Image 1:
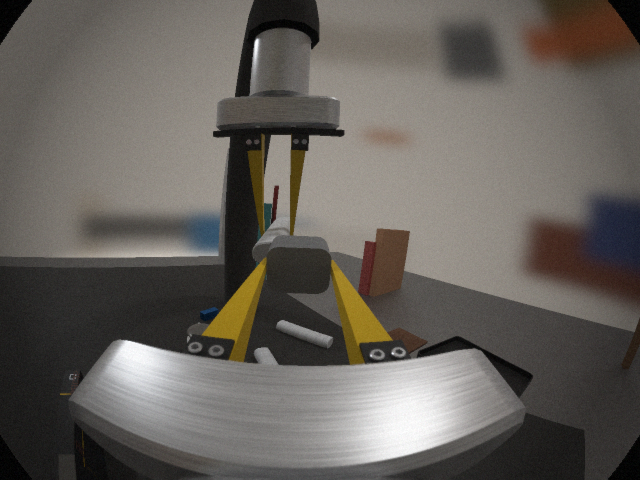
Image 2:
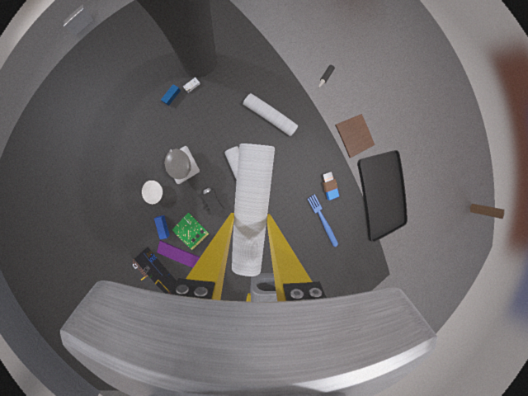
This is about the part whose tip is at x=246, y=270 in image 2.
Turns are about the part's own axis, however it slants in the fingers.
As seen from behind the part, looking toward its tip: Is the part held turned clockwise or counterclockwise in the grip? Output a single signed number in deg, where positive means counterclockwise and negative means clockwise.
-9

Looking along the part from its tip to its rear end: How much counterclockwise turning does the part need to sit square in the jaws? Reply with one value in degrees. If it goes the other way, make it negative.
-9

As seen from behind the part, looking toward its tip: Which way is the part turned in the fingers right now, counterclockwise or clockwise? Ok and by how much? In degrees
clockwise, 9 deg

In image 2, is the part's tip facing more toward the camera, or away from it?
away
